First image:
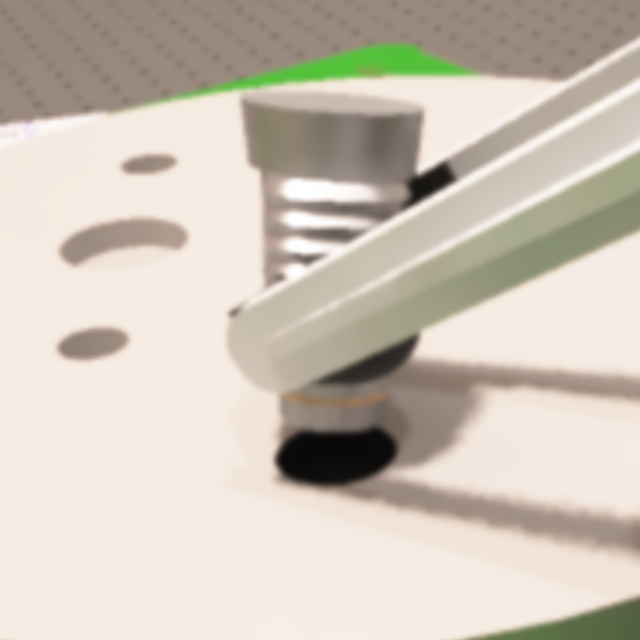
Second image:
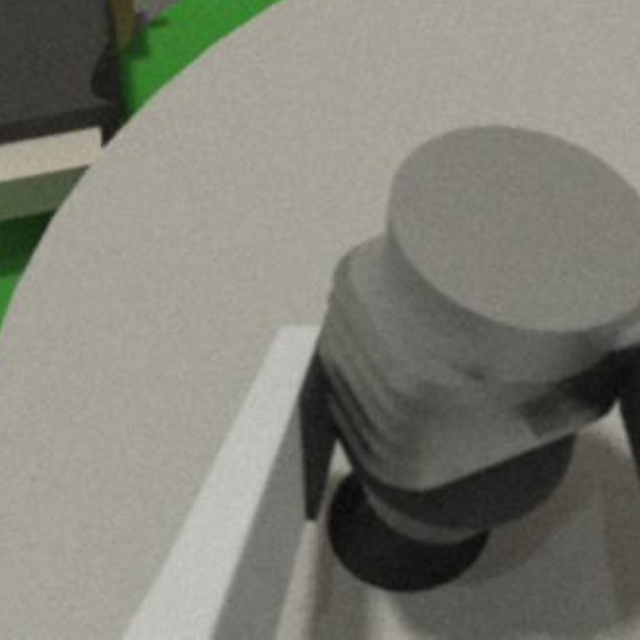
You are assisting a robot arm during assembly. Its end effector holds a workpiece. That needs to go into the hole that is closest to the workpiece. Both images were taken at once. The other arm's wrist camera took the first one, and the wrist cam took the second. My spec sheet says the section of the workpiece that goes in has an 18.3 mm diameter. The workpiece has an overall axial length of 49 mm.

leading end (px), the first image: [331, 416]
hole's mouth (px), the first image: [336, 452]
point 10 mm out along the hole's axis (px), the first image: [328, 400]
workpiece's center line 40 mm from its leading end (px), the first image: [333, 167]
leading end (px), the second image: [431, 481]
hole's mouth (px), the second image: [409, 516]
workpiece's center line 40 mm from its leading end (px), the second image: [504, 280]
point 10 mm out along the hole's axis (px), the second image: [405, 471]
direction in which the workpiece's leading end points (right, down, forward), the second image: [-0.20, 0.72, 0.67]
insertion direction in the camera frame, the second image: [0.04, 0.75, 0.66]
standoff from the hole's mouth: 5.2 mm
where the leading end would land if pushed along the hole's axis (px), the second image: [433, 504]
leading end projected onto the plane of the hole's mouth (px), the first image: [335, 442]

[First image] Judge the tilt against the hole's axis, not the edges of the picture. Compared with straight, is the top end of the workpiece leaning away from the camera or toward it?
Away

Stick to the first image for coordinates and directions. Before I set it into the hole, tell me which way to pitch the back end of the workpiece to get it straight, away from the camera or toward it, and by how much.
Toward the camera by 11.1°

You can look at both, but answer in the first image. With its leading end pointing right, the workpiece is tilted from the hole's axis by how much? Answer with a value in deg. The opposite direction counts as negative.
-8.1

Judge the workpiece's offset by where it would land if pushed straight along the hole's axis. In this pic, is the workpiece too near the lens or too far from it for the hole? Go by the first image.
Too far

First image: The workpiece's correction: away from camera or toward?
Toward the camera.
